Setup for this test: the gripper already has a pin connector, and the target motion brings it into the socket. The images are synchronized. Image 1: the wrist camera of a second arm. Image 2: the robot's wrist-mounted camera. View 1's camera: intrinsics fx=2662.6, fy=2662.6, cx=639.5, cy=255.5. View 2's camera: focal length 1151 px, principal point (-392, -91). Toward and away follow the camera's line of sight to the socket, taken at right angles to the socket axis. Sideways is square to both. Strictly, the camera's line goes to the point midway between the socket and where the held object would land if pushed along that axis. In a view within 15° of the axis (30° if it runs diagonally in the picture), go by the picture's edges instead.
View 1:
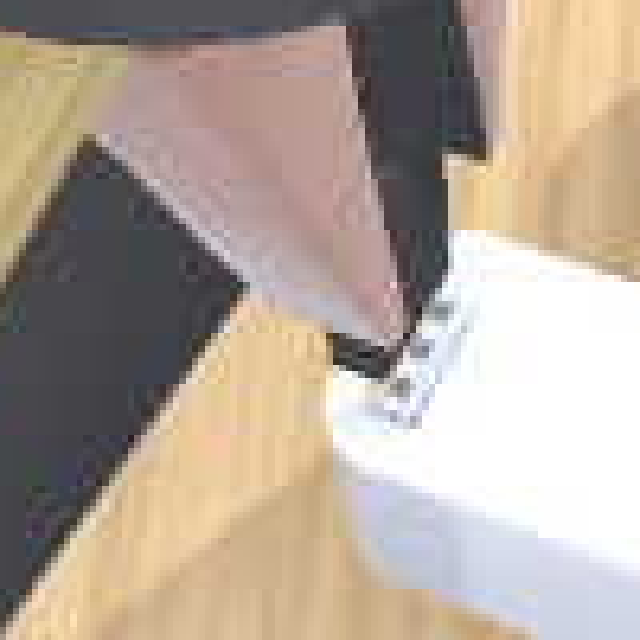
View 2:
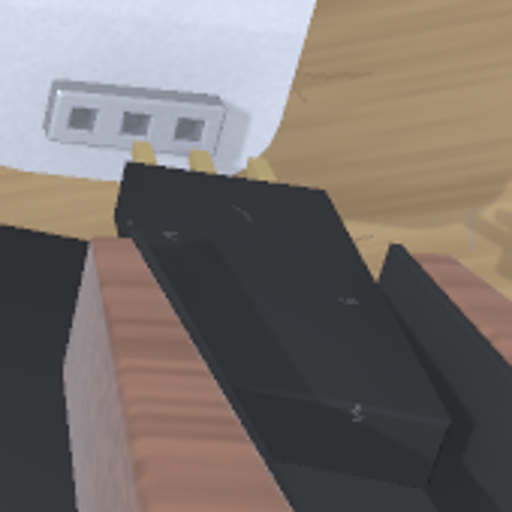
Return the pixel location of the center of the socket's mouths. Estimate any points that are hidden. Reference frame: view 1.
(419, 347)
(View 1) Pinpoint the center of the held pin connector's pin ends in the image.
(395, 360)
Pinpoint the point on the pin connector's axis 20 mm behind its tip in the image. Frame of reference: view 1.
(385, 240)
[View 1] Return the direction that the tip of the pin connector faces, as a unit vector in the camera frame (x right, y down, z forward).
[-0.02, 0.62, 0.78]
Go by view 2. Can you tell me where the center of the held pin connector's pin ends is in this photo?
(197, 156)
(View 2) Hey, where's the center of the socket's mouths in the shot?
(137, 126)
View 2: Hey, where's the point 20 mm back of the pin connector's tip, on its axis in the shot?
(251, 293)
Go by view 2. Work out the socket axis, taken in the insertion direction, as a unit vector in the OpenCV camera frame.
[0.14, -0.36, 0.92]
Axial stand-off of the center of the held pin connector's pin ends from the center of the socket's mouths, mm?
4 mm
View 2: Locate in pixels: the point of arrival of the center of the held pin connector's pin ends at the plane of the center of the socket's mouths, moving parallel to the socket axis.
(183, 132)
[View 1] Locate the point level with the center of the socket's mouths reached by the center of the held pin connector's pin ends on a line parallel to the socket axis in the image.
(399, 380)
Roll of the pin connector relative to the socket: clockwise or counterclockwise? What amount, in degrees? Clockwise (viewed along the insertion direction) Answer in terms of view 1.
1° counterclockwise
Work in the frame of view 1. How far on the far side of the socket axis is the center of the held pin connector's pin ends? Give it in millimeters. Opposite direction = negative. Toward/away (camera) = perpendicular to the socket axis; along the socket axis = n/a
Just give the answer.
-4
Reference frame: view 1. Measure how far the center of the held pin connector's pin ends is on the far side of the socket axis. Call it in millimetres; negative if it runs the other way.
-4
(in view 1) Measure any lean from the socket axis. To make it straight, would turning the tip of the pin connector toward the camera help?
No
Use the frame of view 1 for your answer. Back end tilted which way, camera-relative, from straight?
Away from the camera.
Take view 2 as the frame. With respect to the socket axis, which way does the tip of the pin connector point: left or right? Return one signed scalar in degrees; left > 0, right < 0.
-5
